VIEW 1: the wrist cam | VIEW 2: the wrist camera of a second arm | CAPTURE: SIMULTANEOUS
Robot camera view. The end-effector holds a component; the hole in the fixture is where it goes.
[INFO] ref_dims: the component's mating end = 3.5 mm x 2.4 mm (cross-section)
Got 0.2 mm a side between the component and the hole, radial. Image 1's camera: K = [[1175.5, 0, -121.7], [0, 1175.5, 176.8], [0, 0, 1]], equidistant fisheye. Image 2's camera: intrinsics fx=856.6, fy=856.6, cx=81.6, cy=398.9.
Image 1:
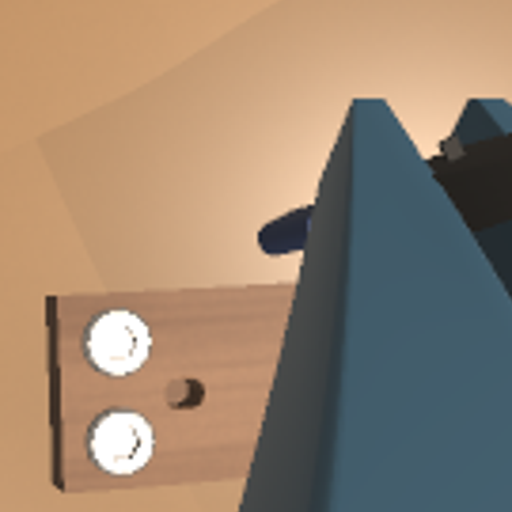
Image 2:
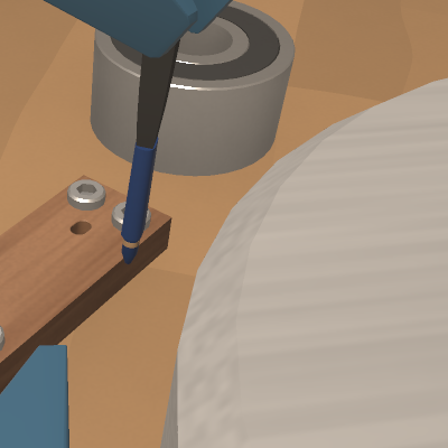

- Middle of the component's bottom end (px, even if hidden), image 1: x=269, y=236
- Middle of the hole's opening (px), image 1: x=184, y=393
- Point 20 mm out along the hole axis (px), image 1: x=253, y=409
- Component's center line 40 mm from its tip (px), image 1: x=436, y=196
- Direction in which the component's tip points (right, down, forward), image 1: [0.06, 0.11, 0.99]
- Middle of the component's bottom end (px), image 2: x=128, y=261
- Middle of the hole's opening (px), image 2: x=81, y=227
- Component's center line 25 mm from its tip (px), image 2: x=152, y=106
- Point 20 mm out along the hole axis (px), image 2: x=86, y=120
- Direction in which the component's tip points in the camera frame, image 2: [-0.09, 0.71, 0.70]
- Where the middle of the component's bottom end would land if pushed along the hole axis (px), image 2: x=125, y=288
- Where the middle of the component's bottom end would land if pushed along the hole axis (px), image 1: x=251, y=239
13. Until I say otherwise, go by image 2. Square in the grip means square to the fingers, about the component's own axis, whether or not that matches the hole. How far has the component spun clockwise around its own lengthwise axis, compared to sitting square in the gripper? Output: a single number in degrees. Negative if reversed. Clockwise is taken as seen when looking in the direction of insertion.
-25
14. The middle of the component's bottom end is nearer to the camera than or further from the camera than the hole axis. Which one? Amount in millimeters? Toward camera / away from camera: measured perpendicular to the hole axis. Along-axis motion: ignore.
Nearer, 14.5 mm
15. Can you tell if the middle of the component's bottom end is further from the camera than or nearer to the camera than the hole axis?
Nearer
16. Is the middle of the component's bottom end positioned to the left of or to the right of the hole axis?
Right
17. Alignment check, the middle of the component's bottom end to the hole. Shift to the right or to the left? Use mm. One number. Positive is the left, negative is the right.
7.9
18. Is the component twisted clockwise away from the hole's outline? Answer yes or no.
No
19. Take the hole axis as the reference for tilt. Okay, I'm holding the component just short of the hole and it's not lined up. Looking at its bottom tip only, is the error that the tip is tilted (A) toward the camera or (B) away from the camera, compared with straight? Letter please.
A
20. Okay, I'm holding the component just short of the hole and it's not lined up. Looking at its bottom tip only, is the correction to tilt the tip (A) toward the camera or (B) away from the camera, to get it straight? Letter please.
B
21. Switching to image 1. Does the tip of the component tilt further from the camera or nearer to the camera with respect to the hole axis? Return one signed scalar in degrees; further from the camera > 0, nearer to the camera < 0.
5
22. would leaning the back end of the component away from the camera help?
yes
